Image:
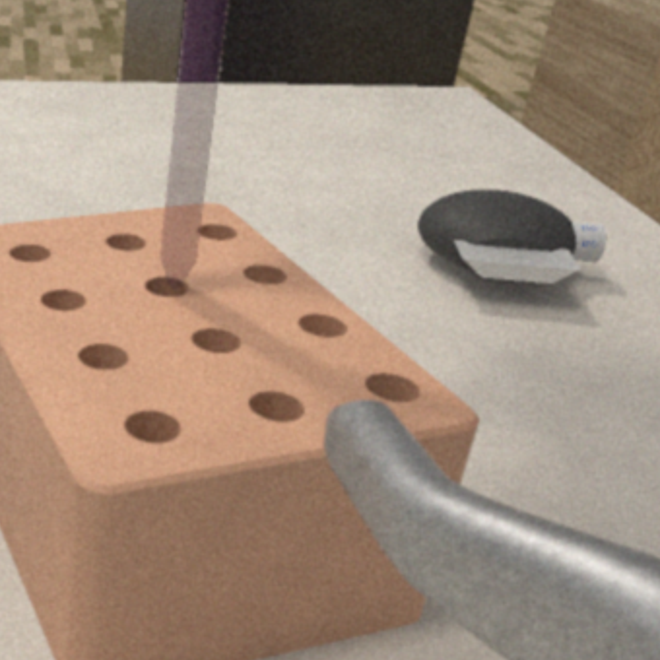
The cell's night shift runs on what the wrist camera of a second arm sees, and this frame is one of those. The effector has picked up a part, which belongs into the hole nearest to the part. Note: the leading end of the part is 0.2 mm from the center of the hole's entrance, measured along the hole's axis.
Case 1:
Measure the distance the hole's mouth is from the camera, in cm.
24.2 cm
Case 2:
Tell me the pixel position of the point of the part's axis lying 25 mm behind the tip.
(185, 189)
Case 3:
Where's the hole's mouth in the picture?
(166, 286)
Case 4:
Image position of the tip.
(174, 287)
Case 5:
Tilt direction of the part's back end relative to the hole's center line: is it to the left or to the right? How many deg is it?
0°
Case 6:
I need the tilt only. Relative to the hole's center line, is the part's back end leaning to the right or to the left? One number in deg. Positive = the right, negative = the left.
0
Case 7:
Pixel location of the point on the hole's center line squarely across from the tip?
(166, 286)
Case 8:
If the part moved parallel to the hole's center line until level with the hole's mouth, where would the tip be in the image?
(174, 288)
